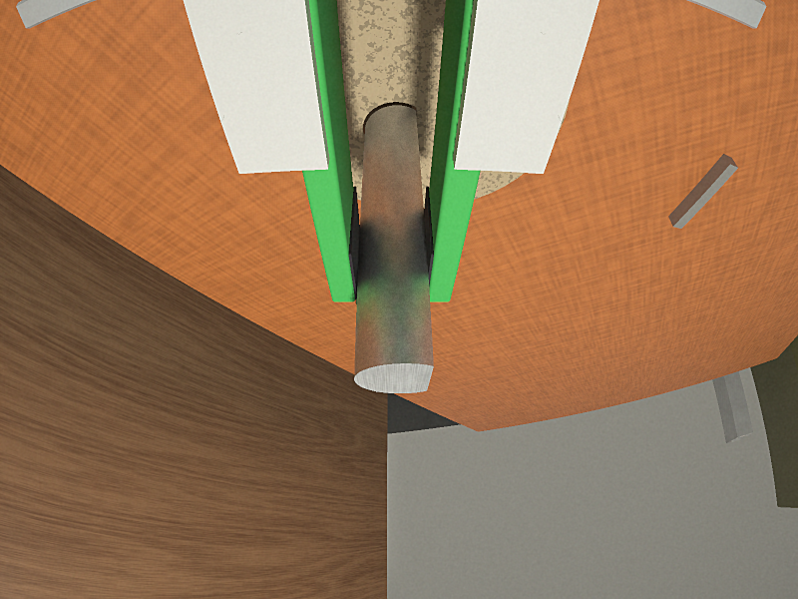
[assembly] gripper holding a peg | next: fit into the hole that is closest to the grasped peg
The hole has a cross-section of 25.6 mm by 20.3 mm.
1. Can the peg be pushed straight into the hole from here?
Yes. It's lined up and straight, so push it straight in.
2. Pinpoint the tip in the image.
(396, 130)
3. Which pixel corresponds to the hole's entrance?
(395, 128)
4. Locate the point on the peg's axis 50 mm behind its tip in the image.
(399, 231)
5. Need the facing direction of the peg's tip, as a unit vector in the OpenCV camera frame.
[-0.01, -0.86, 0.51]
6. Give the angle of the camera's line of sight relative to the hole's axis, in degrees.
37 degrees
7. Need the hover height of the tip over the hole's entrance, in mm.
1.3 mm
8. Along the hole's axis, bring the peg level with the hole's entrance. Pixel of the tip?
(396, 128)
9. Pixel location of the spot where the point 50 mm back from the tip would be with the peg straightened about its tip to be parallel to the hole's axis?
(398, 231)
